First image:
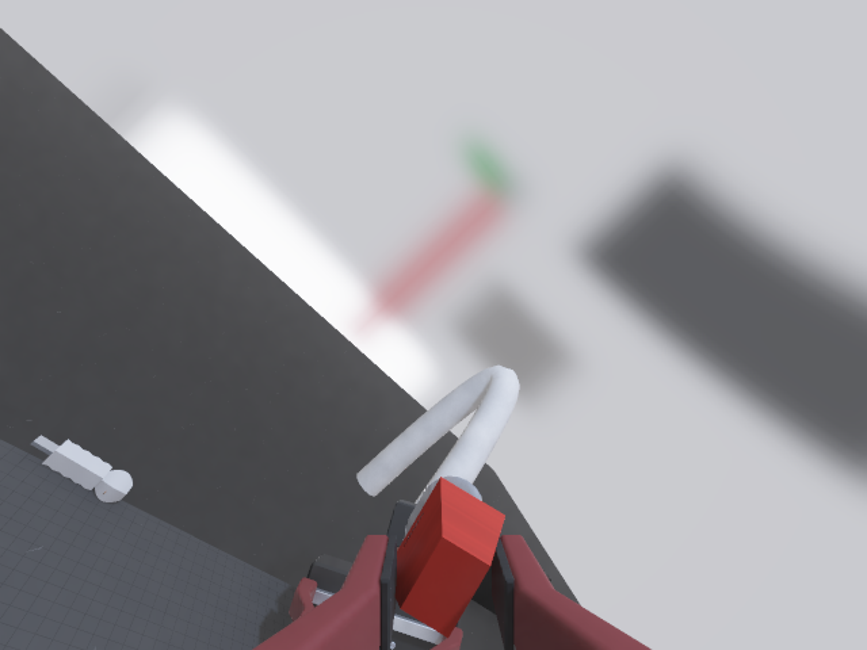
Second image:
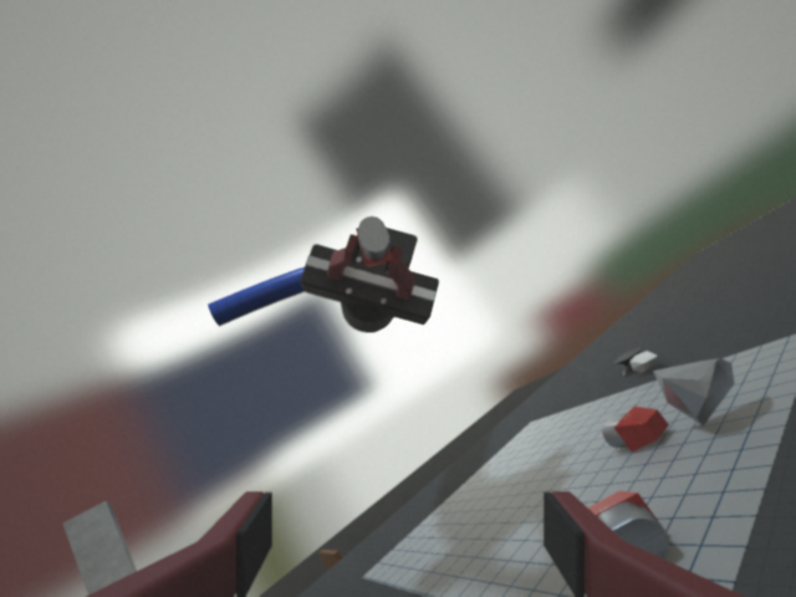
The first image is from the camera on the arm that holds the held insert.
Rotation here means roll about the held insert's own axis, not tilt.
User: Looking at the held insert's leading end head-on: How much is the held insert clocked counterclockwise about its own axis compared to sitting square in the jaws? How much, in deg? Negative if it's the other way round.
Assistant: 30.5

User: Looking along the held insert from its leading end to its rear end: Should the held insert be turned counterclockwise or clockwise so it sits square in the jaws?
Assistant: Clockwise

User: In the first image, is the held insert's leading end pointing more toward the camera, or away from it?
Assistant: Away

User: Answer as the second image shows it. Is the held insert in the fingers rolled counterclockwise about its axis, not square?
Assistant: Yes
